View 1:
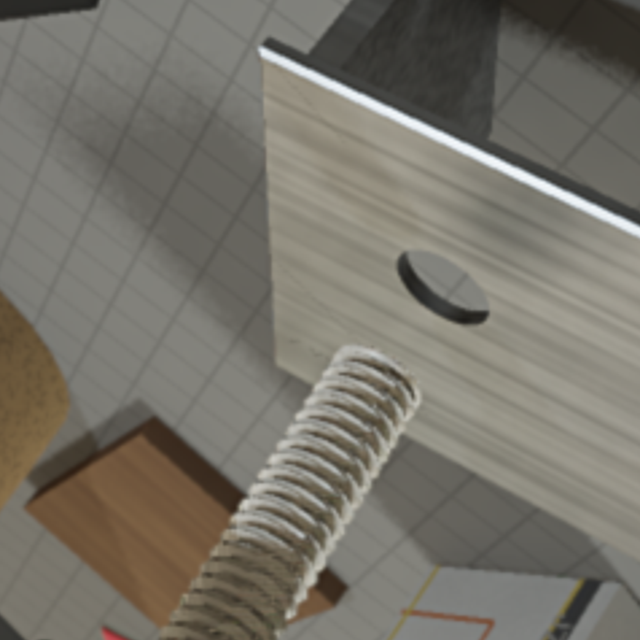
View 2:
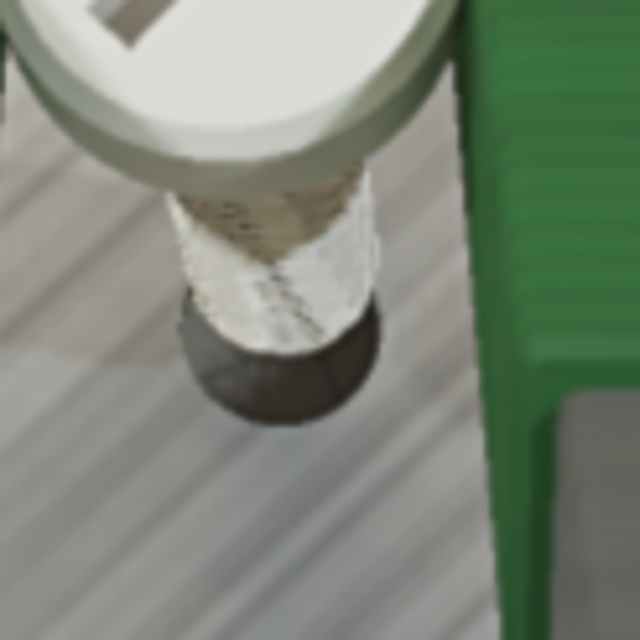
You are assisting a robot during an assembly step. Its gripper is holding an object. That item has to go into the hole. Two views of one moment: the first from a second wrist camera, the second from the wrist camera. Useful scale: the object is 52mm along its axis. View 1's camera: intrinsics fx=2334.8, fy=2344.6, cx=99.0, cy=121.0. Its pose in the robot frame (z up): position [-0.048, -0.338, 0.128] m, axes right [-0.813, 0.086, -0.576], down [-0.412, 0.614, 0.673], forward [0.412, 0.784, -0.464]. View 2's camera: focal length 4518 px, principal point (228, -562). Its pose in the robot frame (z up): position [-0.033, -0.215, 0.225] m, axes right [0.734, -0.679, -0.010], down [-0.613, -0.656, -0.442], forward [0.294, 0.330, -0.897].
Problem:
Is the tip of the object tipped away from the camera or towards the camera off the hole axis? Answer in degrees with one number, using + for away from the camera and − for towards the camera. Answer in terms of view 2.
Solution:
4

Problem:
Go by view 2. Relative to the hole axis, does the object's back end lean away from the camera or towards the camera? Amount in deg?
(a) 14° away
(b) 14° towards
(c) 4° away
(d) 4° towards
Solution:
d

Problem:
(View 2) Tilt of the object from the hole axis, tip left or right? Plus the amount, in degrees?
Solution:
Right, 2°

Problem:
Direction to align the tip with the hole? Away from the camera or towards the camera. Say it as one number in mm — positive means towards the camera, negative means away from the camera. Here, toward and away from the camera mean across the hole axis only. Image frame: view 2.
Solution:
0

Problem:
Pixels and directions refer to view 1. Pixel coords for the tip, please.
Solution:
(379, 375)

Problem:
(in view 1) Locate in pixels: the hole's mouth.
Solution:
(442, 288)

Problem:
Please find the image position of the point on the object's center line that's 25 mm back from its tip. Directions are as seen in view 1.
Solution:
(227, 624)

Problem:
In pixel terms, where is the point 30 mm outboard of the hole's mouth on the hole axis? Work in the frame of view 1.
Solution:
(242, 567)

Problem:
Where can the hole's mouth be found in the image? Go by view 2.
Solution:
(281, 326)

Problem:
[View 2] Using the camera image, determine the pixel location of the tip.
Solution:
(281, 262)

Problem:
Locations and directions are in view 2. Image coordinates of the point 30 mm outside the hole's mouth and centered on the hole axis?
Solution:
(282, 114)

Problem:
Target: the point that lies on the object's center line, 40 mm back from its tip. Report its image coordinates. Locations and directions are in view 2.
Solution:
(240, 13)

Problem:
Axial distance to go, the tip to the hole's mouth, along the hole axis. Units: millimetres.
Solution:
10 mm

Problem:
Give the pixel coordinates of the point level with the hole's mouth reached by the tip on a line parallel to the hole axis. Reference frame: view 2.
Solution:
(281, 325)

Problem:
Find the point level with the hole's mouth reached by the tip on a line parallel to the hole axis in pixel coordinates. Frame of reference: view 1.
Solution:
(442, 288)

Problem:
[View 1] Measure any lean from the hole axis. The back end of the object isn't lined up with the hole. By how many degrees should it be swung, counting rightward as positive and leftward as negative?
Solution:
-4°

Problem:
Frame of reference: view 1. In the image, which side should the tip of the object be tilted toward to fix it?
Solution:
Right
